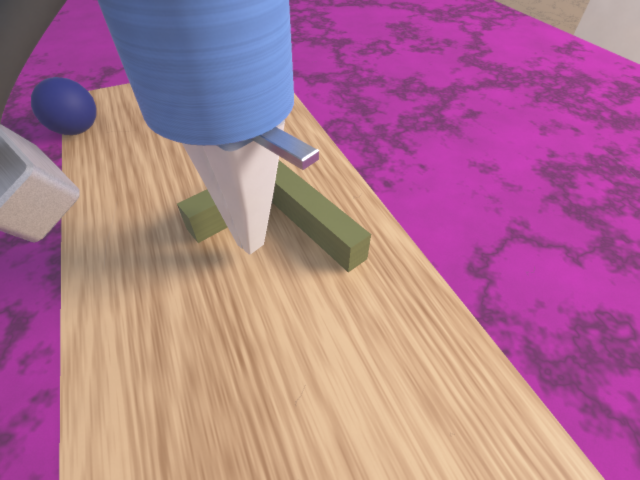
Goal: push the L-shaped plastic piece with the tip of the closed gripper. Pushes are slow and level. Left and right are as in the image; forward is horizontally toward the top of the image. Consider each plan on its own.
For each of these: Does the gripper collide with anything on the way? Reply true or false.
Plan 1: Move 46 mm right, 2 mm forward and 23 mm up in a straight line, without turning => false
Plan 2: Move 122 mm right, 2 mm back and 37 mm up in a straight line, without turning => false
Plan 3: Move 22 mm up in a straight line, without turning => false
